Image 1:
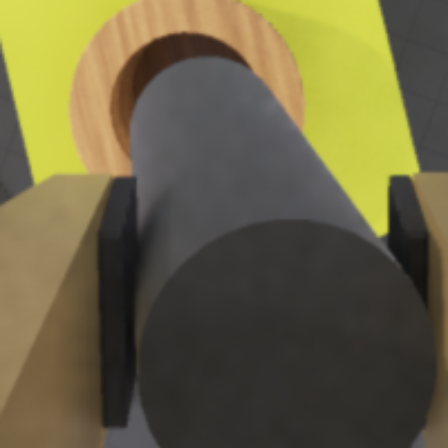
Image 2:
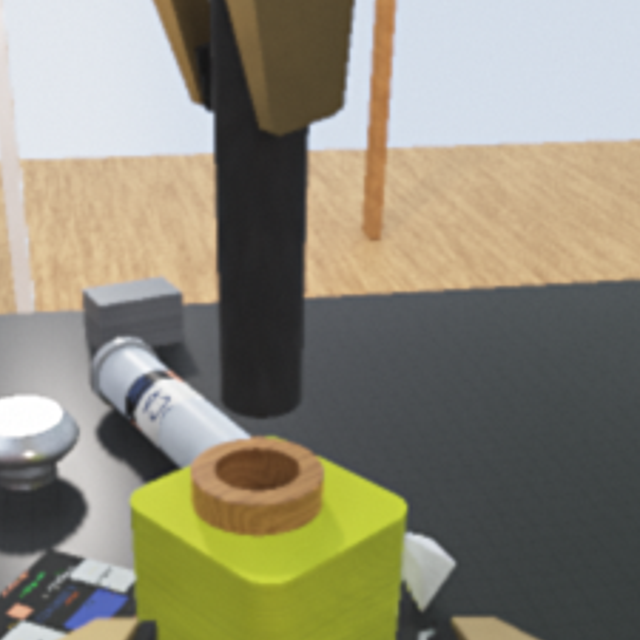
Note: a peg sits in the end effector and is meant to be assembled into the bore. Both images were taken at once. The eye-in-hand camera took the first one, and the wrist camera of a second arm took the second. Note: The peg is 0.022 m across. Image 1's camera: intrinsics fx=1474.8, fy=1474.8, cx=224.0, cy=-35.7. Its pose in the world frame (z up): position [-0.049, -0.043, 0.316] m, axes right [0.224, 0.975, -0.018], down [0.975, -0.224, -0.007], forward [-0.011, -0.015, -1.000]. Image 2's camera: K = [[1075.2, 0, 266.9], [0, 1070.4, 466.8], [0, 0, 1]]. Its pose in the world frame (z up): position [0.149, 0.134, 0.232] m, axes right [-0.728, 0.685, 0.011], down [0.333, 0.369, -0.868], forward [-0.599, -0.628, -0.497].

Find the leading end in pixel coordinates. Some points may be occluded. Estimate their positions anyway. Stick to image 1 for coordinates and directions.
[207, 133]
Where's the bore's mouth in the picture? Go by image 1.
[186, 108]
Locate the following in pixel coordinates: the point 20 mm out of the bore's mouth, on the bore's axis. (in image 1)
[180, 120]
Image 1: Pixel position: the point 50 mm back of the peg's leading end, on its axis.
[233, 210]
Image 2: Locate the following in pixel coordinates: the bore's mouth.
[257, 468]
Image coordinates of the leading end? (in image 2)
[261, 396]
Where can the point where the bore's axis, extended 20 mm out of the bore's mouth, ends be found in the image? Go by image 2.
[257, 405]
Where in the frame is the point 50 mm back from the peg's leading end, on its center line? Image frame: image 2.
[261, 220]
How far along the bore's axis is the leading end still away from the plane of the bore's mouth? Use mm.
24.9 mm
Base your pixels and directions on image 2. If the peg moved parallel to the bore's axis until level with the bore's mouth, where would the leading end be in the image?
[260, 476]
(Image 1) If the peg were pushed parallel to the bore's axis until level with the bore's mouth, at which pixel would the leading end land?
[211, 116]
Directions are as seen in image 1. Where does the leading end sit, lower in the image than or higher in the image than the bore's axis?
lower
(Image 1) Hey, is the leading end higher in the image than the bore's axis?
no
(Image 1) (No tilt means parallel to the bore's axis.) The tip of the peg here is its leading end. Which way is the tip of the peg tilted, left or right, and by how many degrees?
Left, 5 degrees
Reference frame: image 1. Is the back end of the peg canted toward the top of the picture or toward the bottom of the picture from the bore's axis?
down
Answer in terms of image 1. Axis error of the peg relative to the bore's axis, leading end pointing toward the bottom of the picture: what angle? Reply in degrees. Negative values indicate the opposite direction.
-3
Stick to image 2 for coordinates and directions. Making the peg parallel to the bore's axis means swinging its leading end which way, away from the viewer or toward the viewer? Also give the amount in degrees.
toward, 6 degrees
